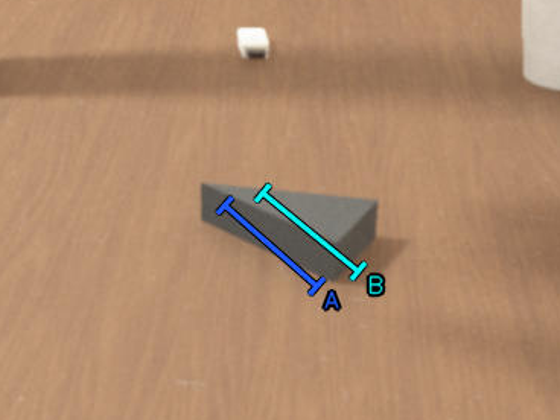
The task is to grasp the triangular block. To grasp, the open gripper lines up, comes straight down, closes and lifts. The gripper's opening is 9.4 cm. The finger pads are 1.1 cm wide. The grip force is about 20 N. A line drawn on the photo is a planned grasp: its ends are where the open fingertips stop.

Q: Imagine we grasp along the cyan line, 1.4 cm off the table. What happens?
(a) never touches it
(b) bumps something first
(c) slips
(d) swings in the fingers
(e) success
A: e
